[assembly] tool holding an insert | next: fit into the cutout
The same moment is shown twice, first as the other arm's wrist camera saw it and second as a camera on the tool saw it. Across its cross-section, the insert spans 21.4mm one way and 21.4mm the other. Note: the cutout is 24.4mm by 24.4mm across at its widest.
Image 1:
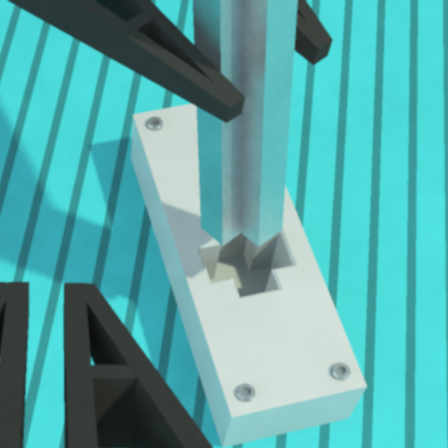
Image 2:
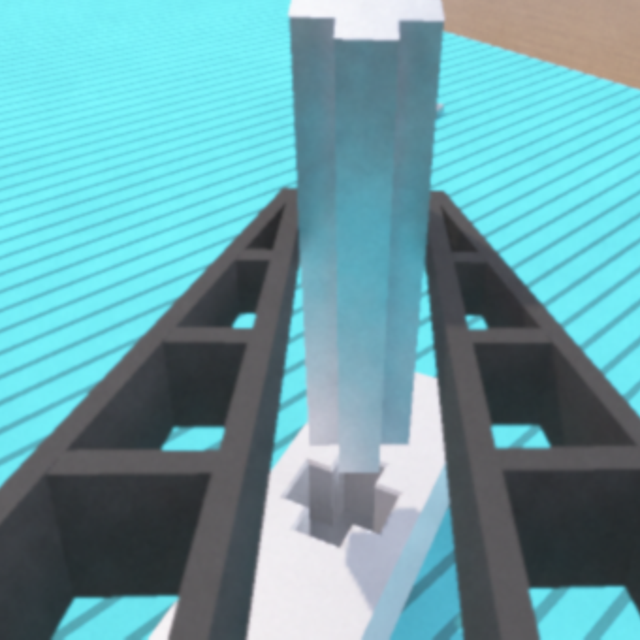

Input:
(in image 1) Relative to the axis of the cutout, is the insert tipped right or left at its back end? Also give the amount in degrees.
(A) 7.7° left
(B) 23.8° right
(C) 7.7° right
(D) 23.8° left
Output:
A
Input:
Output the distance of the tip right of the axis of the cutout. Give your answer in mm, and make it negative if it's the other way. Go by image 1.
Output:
-3.7
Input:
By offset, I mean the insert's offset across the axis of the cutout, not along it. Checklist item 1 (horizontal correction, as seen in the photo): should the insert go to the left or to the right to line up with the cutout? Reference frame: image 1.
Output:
Right
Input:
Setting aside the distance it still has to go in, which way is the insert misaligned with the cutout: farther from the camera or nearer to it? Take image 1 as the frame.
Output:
Nearer
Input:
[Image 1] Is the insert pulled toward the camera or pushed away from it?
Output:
pulled
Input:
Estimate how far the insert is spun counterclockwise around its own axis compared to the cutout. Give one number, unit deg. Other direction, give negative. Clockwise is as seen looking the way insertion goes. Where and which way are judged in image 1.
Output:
+25.1
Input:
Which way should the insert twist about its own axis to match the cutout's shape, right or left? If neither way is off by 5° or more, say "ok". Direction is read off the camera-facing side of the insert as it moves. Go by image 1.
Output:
left
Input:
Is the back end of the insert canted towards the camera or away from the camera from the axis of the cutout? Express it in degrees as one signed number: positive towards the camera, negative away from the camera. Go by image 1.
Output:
-4.6
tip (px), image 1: (242, 215)
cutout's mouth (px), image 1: (246, 255)
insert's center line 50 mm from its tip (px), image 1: (244, 70)
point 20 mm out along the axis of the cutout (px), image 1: (256, 216)
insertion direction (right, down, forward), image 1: [-0.02, 0.50, 0.86]
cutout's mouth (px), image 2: (342, 495)
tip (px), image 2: (359, 428)
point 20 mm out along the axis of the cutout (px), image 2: (340, 432)
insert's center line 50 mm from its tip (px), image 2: (362, 257)
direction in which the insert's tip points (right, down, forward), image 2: [-0.06, 0.80, 0.59]
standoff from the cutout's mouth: 22.5 mm
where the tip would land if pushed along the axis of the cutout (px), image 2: (359, 500)
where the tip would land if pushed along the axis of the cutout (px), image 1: (232, 259)
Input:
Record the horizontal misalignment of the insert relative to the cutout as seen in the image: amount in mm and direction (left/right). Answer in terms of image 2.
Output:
4.1 mm right
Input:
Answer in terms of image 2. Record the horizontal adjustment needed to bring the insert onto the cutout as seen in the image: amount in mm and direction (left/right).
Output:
4.1 mm left
